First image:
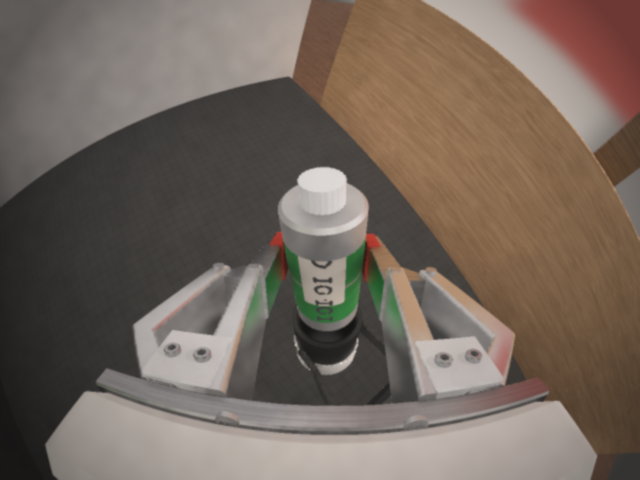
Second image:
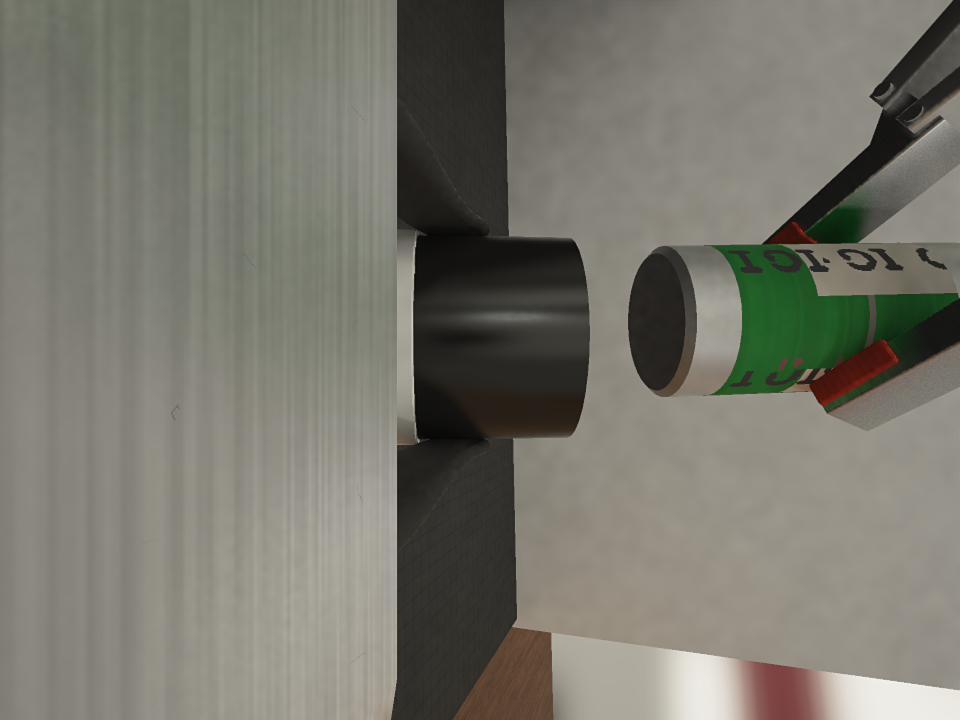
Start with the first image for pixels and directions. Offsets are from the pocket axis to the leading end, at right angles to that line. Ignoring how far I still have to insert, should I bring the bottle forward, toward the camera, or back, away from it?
I should bring it back.
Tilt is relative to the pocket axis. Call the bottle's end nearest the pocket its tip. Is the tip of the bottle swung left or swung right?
It's swung right.
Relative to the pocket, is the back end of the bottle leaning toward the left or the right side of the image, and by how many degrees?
Toward the left side, 2 degrees
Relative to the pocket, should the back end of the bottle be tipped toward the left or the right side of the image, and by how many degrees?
Toward the right side, 2 degrees
